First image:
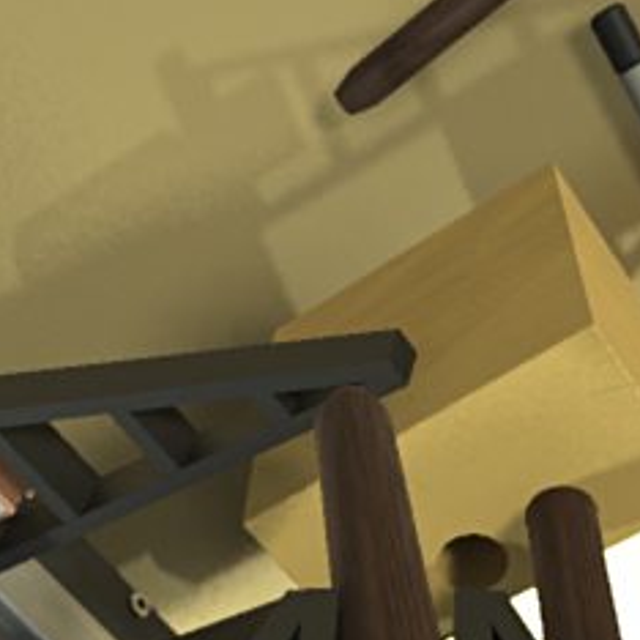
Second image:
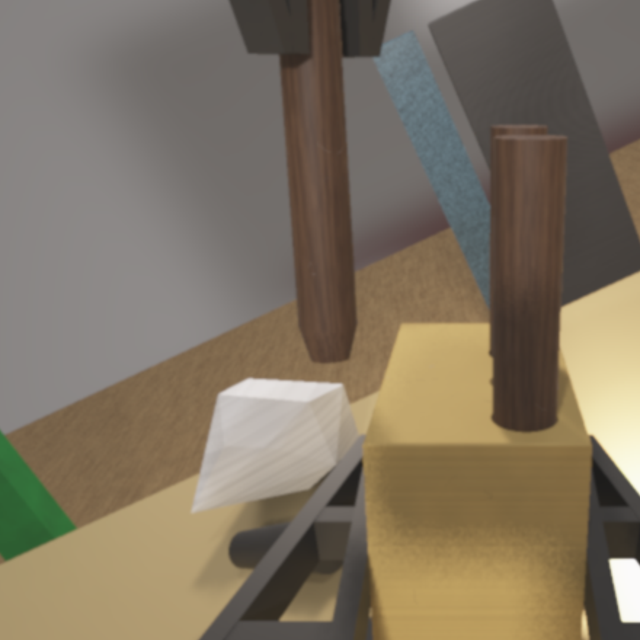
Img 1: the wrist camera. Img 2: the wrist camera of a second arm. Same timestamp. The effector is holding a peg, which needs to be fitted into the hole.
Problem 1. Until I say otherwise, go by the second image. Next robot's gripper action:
Swing the peg's back end 8° towards the camera, pivoting on its tip. Move the peg 32 mm right and 4 mm towards the camera. Then slide it straight in.
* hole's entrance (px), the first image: x=472, y=562
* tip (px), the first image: x=350, y=408
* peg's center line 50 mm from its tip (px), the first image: x=385, y=621
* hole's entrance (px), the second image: x=519, y=381
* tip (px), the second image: x=330, y=359
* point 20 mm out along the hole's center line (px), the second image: x=521, y=267
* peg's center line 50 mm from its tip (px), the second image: x=310, y=52
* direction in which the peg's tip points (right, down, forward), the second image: [0.03, 0.98, 0.18]
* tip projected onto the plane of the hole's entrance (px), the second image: x=331, y=378
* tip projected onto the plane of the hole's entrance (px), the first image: x=351, y=394

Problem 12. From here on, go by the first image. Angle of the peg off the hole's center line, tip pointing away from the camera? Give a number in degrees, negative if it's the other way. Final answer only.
6

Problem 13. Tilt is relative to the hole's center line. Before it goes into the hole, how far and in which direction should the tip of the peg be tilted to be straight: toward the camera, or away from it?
6° toward the camera
